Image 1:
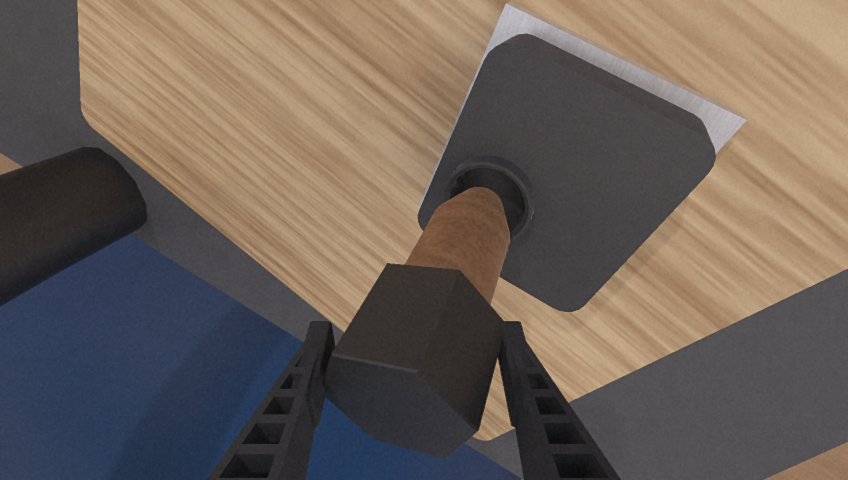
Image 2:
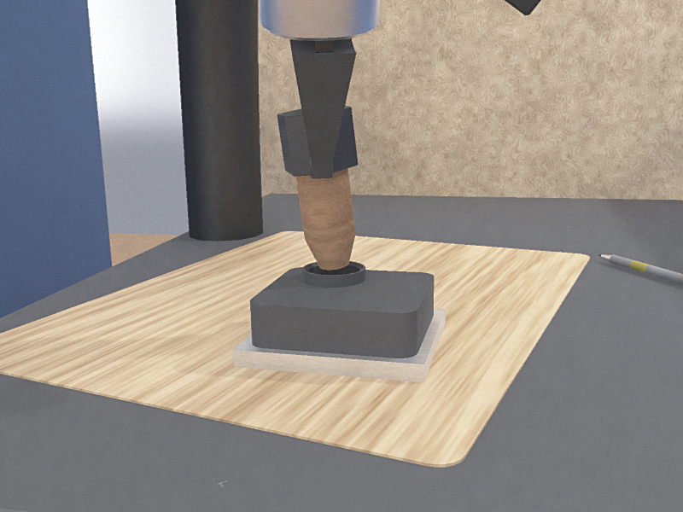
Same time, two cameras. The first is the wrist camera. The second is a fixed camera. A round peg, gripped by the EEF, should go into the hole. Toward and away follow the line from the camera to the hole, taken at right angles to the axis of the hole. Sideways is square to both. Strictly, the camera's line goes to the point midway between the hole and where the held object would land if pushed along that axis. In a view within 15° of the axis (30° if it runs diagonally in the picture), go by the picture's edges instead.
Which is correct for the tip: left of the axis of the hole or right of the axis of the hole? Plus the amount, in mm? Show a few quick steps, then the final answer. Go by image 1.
Tip at (481, 205), hole at (484, 205)
Gap along the axis ≈ 1.3 mm
Pushed straight in, it lands at (481, 204)
Its miss has a component of 3.4 px left
Scale that way ≈ 2.42 px/mm
Offset = 3.4 / 2.42 = 1.4 mm
So: 1.4 mm left
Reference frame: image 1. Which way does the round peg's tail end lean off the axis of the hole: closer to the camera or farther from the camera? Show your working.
If it were straight, the round peg would be seen about 32° from end-on
It's seen about 37° from end-on
Its tail end leans 37 - 32 = 5° farther from the camera, so its tip points closer to the camera
So: farther
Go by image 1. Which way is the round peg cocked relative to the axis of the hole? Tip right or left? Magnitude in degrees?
6° left
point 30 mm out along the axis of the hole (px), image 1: (461, 242)
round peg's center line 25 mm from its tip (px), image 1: (464, 243)
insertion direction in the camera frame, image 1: [0.40, -0.49, 0.77]
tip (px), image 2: (334, 265)
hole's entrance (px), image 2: (333, 267)
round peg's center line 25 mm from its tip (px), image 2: (328, 225)
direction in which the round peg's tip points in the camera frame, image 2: [0.12, 0.95, 0.29]
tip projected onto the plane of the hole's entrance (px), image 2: (334, 267)
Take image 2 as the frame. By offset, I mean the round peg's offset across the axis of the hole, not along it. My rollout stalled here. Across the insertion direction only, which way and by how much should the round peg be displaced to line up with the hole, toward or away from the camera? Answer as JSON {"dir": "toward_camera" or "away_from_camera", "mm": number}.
{"dir": "toward_camera", "mm": 1.4}
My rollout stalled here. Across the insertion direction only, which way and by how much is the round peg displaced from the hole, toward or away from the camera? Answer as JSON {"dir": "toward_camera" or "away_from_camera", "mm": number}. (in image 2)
{"dir": "away_from_camera", "mm": 1.4}
